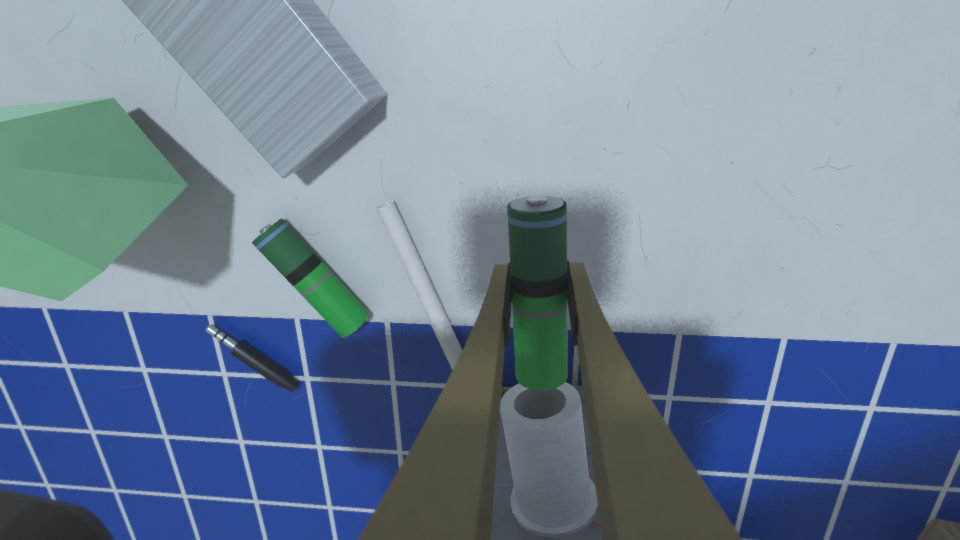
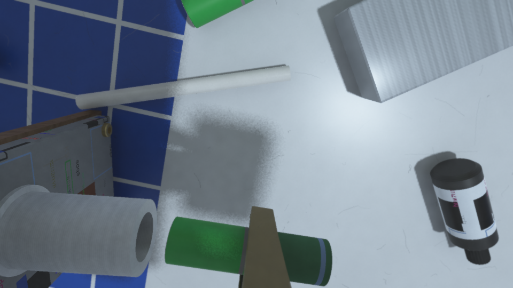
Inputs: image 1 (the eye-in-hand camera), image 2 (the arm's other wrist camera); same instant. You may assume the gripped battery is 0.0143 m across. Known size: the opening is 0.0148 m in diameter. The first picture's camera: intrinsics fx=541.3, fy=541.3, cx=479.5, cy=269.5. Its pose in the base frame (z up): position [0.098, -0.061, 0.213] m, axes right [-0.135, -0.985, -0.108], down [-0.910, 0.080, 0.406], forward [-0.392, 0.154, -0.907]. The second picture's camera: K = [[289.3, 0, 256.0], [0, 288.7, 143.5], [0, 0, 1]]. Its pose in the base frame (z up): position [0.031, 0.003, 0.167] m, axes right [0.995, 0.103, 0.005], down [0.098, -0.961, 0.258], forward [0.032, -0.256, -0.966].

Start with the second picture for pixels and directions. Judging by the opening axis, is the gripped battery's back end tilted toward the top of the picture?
No
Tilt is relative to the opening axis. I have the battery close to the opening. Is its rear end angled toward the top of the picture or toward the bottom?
Bottom
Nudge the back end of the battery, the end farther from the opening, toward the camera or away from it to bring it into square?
Toward the camera
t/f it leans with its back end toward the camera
false
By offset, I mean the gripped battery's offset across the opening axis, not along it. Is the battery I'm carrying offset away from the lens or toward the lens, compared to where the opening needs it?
It's offset away from the lens.
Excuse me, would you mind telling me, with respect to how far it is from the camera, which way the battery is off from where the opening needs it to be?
Too far from the camera
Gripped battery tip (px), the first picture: (541, 376)
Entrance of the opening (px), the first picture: (539, 401)
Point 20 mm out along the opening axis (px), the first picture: (530, 341)
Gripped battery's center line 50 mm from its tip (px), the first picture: (536, 203)
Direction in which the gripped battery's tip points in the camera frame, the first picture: [0.07, 0.91, 0.40]
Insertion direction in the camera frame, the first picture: [0.16, 0.91, 0.39]
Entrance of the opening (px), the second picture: (145, 236)
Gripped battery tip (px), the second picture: (171, 239)
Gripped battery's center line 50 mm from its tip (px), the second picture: (325, 262)
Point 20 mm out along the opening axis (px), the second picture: (209, 240)
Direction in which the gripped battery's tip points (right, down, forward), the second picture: [-0.99, -0.16, -0.05]
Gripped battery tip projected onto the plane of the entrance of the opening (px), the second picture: (146, 237)
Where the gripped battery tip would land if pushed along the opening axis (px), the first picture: (544, 398)
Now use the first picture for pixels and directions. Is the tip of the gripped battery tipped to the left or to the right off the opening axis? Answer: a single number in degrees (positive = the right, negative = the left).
-5
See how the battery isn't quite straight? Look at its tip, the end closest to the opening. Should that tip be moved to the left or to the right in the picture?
Right
